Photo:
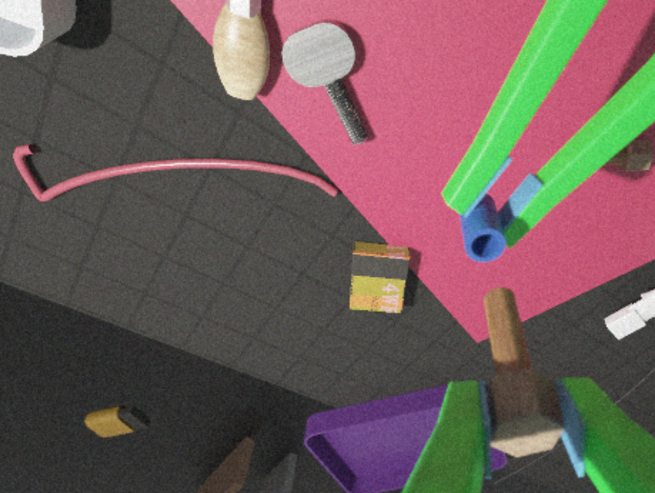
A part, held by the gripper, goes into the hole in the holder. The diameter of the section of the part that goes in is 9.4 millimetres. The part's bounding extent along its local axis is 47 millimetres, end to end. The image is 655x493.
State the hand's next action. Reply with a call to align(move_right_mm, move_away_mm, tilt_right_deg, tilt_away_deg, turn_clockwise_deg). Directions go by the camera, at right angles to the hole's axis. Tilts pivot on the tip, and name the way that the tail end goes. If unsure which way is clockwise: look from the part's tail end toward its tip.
align(-0.8, 1.1, 1, 1, 0)

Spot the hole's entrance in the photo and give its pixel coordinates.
(485, 246)

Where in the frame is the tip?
(499, 299)

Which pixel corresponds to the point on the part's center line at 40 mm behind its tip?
(521, 410)

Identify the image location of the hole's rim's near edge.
(482, 234)

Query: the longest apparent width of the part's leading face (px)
32 px

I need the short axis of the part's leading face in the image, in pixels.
23 px

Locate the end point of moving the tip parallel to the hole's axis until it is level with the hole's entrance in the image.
(487, 243)

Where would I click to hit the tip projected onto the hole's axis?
(497, 302)

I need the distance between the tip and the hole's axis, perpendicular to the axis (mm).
1 mm
